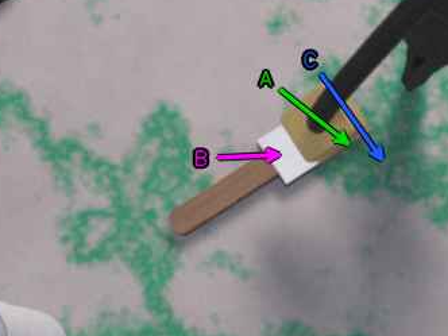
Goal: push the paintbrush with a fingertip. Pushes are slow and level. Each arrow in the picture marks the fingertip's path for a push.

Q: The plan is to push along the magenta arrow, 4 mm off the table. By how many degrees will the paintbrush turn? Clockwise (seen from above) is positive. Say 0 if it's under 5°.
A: 0
